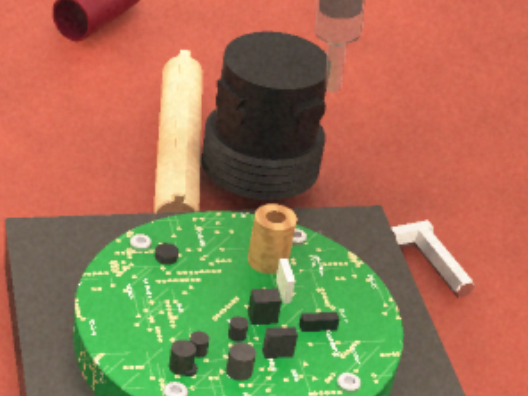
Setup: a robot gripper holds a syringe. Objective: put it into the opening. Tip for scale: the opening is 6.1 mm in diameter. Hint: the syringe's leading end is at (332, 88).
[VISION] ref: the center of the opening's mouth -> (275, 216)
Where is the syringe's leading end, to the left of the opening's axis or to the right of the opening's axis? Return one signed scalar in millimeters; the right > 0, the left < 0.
9.4
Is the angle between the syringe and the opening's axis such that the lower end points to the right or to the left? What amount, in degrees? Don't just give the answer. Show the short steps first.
Lower end at (332, 88)
20 mm back along its center line: (338, 28)
If it were straight, that would be at (345, 28)
The difference has a component of 6.4 px to the left
At about 3.52 px/mm, that's 6.4 / 3.52 = 1.8 mm
Its back end leans asin(1.8 / 20) = 5° that way, so its lower end points to the right
Final answer: 5° right
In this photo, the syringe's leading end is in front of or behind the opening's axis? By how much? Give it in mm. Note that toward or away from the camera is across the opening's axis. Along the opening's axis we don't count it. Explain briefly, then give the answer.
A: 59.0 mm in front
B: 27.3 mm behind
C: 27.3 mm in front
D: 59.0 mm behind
Lower end at (332, 88), opening at (275, 216)
Gap along the axis ≈ 29.5 mm
Pushed straight in, it lands at (316, 170)
Its miss has a component of 53.0 px away from the viewer
Scale that way ≈ 1.94 px/mm
Offset = 53.0 / 1.94 = 27.3 mm
Final answer: B
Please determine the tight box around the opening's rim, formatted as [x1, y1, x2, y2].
[265, 210, 285, 223]
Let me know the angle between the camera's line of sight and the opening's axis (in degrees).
53
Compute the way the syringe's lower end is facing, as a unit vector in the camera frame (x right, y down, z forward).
[0.03, 0.71, 0.71]
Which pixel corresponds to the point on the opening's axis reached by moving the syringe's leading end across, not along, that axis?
(290, 133)
